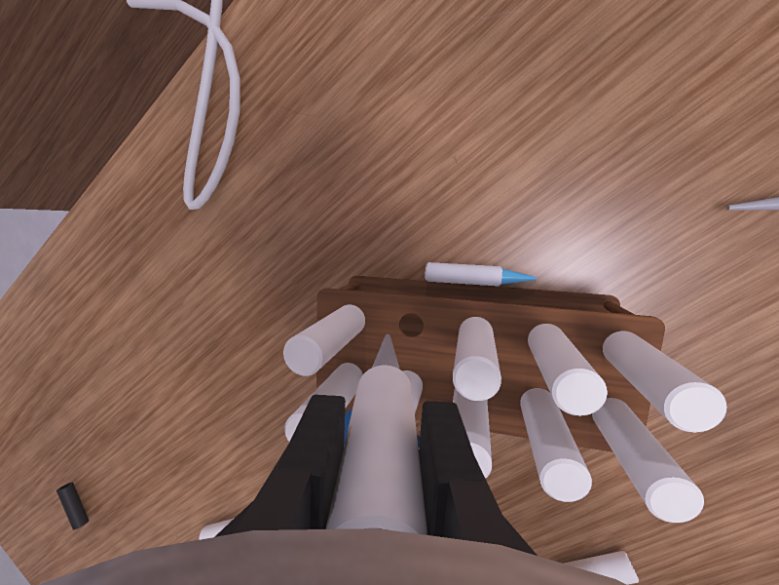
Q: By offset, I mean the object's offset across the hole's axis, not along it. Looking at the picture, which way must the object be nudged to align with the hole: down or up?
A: Down
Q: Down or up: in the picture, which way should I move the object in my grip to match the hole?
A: down
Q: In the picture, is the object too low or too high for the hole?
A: It's too high in the picture.
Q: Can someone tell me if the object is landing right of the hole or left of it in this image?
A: It's landing left of it.
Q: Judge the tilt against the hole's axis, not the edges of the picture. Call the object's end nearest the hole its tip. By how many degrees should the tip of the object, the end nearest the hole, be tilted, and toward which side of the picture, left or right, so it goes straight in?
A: 12° to the right
